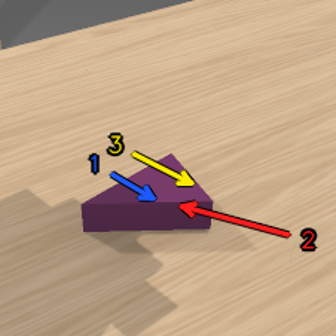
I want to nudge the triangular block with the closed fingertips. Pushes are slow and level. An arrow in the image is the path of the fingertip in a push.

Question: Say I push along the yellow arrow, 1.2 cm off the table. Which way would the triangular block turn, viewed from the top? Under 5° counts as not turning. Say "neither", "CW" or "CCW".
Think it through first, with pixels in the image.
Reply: The push goes from (134, 154) to (191, 183).
In the image, it goes mostly right.
The center of mass is at (155, 199).
The push's line passes above the center of mass.
Pushing right, above the center of mass, turns it clockwise.
Answer: CW
